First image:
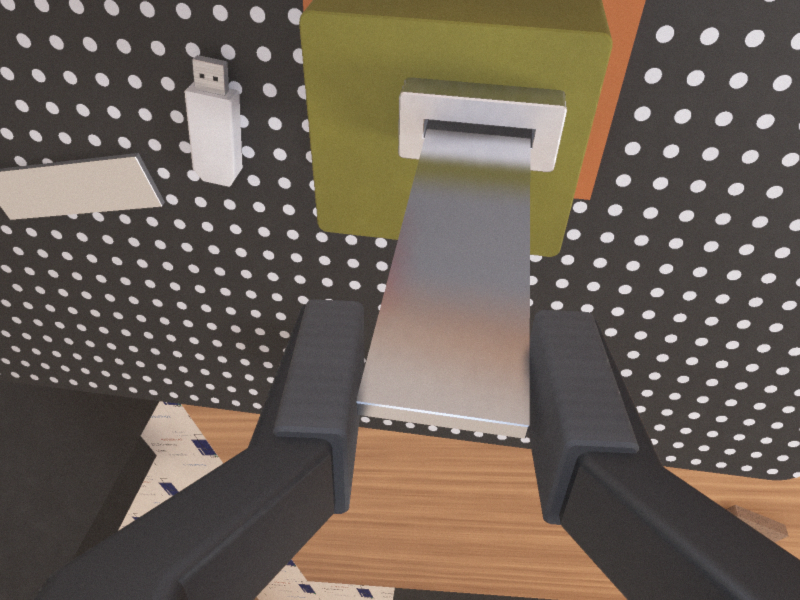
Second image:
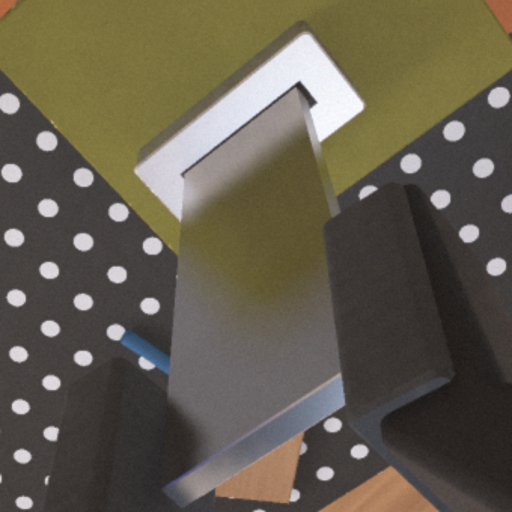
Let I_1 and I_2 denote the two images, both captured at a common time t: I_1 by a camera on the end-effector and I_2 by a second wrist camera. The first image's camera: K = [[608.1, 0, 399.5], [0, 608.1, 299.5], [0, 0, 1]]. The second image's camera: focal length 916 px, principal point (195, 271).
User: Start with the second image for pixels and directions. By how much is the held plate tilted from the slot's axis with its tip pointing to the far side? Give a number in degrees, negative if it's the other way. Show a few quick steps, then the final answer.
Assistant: Tip at (244, 137)
50 mm back along its center line: (255, 263)
If it were straight, that would be at (255, 263)
The difference has a component of 0.3 px to the far side
At about 6.61 px/mm, that's 0.3 / 6.61 = 0.0 mm
Its back end leans asin(0.0 / 50) = 0° that way
Final answer: 0

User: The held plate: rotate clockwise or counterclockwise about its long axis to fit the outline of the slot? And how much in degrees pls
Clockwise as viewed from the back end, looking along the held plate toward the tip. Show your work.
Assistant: Across its tip, its midline runs from (190, 180) to (301, 93)
Matched to the slot, that would run from (190, 180) to (301, 93)
So it's rolled about 0°
Final answer: 0 degrees

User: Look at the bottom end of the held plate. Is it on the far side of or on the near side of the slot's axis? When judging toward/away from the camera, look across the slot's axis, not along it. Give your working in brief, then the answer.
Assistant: The second image: tip at (244, 137), slot at (247, 139)
The first image: tip at (477, 139), slot at (478, 134)
Let g be the gap along the axis, d the offset away from the second image's camera, and s the offset to the right in the second image
s ≈ -0.5 mm
In the second image it looks -0.3 mm out along the axis: 0.34 g + 0.94 d = -0.3
In the first image it looks 1.3 mm out along the axis: 0.47 g - 0.74 d - 0.48 s = 1.3
Solving: g = 1.1 mm, d = -0.7 mm
Final answer: Near side
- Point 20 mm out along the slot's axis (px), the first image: (472, 175)
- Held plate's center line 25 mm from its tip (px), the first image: (470, 193)
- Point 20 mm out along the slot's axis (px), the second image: (251, 180)
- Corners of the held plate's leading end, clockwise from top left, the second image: (184, 173), (295, 86), (307, 100), (196, 186)
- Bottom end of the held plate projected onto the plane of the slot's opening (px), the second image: (244, 135)
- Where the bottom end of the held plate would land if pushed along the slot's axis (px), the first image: (477, 137)

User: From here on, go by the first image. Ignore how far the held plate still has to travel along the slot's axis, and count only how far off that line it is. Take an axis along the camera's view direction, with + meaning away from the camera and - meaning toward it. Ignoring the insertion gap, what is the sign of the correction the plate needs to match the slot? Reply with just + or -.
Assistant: -
